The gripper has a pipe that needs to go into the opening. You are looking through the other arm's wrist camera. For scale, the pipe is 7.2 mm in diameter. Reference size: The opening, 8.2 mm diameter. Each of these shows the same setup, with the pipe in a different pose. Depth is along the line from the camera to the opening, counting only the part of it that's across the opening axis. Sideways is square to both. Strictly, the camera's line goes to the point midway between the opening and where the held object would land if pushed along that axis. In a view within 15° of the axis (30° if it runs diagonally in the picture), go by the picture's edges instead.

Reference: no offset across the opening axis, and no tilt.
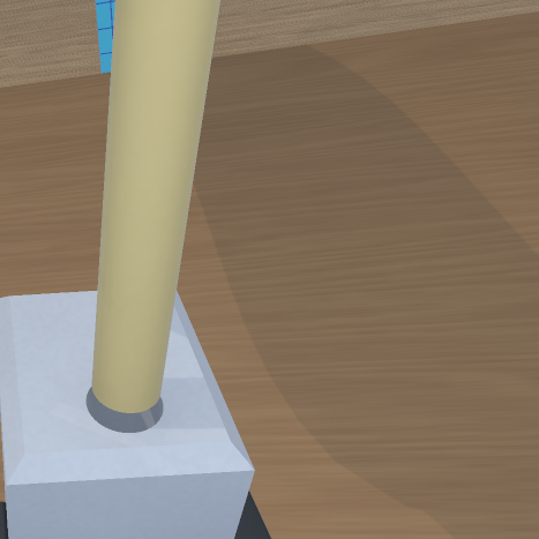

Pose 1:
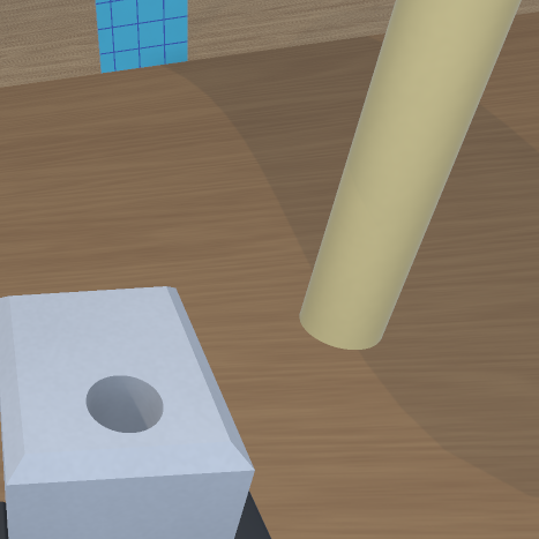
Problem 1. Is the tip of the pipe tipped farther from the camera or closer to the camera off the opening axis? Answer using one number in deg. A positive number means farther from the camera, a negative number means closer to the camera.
0
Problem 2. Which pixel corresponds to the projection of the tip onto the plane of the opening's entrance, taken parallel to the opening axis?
[311, 404]

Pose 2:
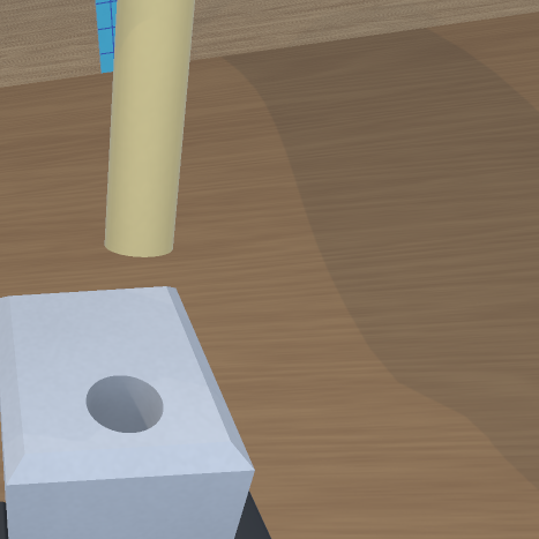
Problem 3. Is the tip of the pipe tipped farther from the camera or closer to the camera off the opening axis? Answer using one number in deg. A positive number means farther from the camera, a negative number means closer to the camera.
-16
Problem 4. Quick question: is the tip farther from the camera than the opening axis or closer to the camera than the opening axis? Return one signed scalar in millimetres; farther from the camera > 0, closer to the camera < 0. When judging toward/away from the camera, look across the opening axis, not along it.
9.9
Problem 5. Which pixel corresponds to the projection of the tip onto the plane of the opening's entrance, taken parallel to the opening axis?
[128, 340]

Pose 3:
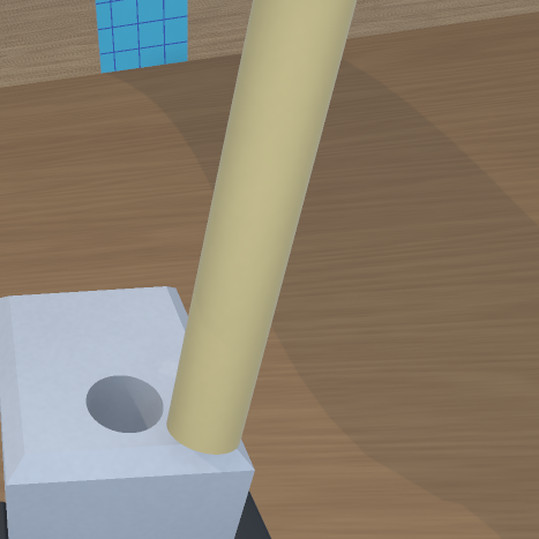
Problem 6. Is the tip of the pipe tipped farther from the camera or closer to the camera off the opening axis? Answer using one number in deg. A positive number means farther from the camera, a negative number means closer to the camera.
-14
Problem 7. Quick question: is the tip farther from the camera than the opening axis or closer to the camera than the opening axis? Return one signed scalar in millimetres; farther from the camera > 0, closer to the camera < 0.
-2.5
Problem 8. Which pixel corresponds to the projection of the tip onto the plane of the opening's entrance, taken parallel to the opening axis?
[201, 437]

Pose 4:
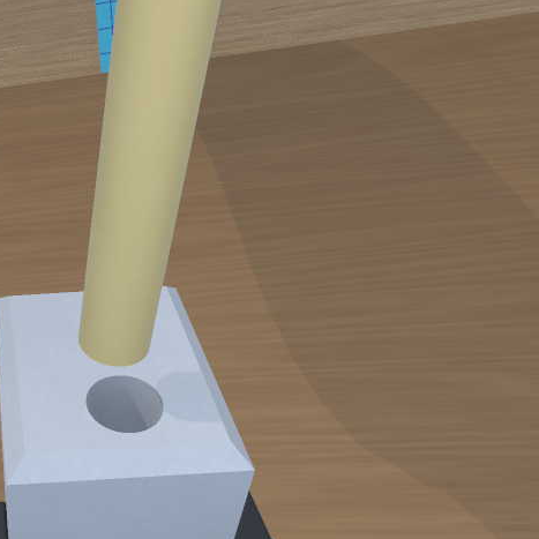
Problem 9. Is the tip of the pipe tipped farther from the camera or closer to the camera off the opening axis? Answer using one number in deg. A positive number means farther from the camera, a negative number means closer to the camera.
0
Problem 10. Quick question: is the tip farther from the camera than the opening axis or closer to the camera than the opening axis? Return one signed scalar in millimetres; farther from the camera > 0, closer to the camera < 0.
0.6
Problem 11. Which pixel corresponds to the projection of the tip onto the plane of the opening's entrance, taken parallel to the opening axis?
[109, 396]

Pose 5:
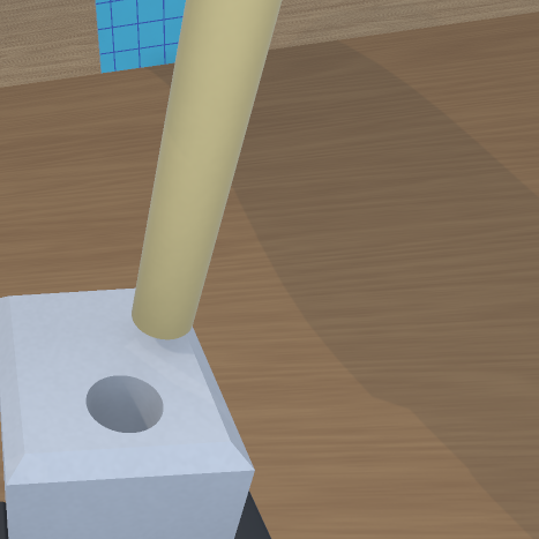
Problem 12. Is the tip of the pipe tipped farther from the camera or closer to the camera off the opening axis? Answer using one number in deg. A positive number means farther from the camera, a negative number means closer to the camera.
7
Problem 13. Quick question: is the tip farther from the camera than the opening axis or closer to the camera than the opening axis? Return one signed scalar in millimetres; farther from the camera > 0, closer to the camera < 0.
12.1
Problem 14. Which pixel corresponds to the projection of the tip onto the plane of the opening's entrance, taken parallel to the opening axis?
[159, 333]

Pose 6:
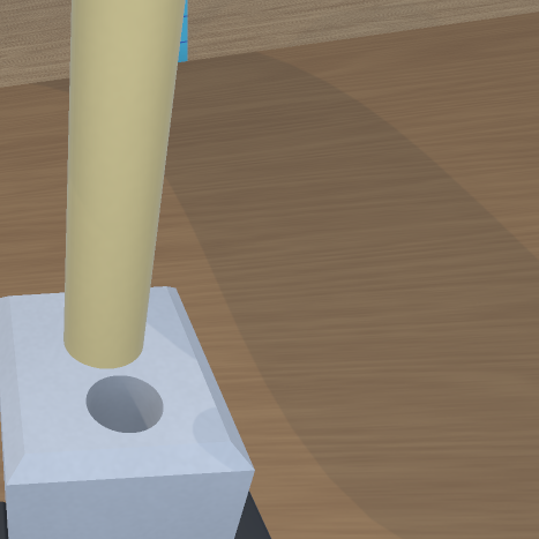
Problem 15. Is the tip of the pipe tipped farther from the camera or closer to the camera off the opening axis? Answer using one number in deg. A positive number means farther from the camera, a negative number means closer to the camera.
0
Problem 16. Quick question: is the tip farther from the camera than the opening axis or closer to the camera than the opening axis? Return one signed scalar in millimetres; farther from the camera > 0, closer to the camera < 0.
-4.9
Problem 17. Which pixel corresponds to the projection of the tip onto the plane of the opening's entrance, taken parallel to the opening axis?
[96, 435]

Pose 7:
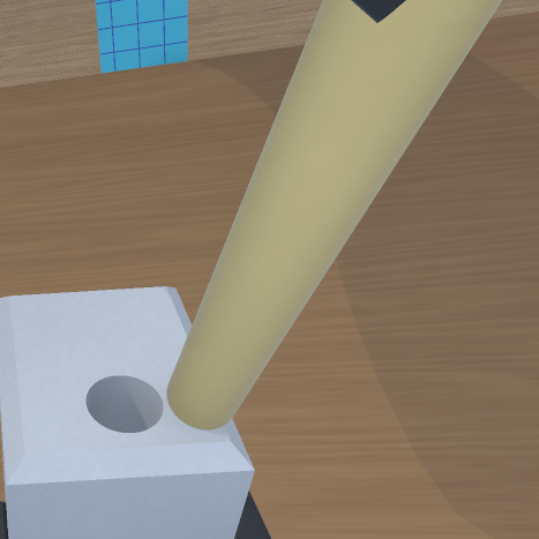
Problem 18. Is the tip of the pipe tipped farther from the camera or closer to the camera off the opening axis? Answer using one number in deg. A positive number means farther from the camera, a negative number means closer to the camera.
17
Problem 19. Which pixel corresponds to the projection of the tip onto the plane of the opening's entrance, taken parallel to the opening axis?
[199, 405]
